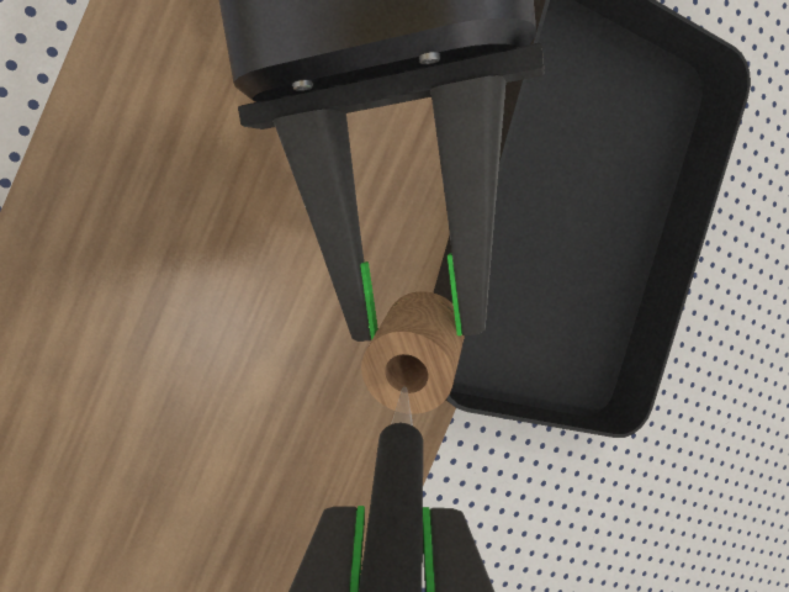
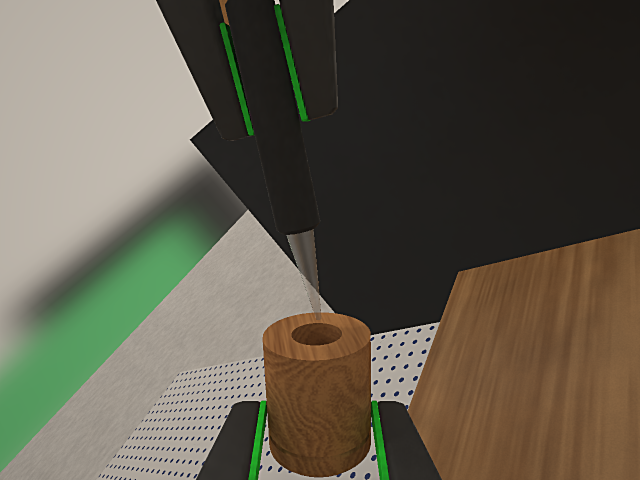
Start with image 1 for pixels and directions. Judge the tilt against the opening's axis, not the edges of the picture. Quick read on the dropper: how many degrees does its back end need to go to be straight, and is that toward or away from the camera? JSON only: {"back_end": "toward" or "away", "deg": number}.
{"back_end": "away", "deg": 4}

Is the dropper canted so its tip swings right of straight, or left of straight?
Left

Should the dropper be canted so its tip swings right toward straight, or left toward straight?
Right

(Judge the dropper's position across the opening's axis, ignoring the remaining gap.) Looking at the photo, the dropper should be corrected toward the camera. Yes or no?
Yes

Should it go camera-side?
Yes.

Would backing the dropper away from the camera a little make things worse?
Yes
